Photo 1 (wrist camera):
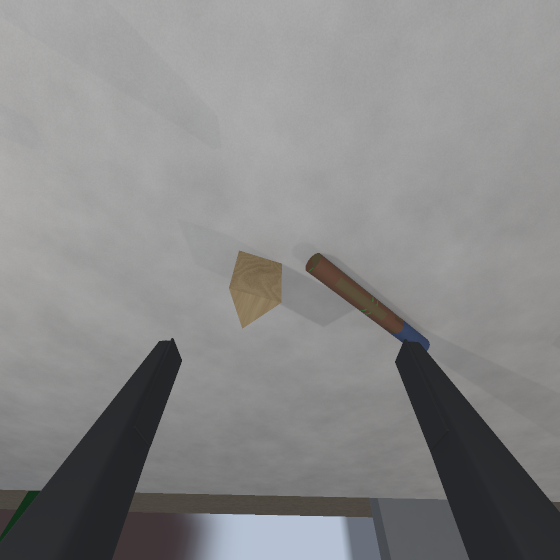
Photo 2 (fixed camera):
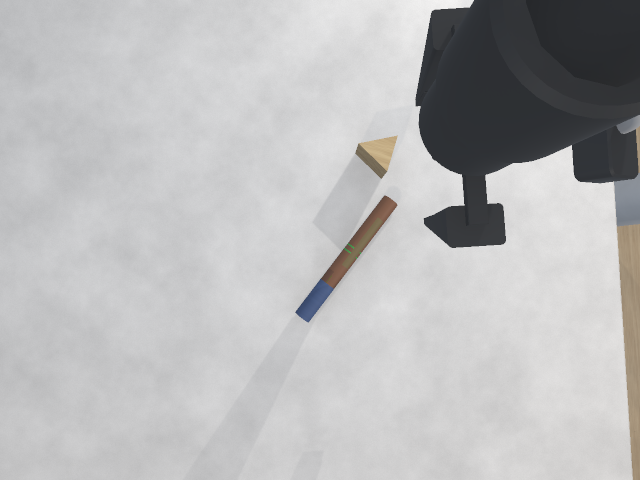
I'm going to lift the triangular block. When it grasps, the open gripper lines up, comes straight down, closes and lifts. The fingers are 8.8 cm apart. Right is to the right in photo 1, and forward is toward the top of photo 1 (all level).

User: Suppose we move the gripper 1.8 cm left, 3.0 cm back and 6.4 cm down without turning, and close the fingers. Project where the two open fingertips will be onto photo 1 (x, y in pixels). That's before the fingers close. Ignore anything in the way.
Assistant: (192, 299) and (325, 299)

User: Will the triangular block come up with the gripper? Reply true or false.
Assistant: true
